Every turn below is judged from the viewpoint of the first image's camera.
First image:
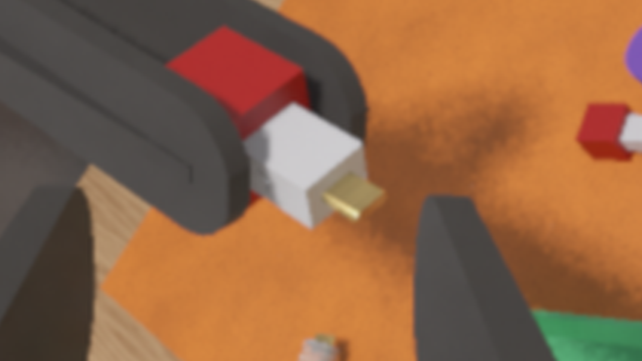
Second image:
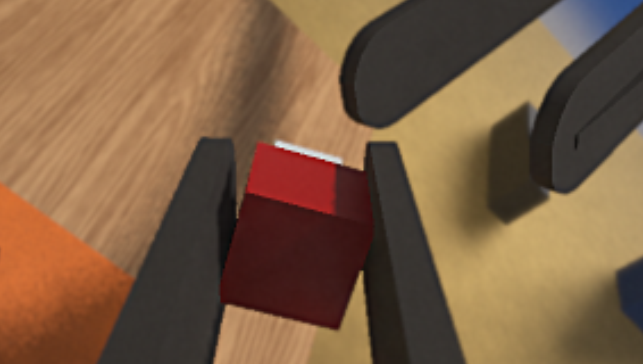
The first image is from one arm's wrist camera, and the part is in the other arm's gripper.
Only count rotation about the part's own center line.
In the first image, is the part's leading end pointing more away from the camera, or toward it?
Toward
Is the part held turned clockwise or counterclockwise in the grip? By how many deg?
Counterclockwise, 15°
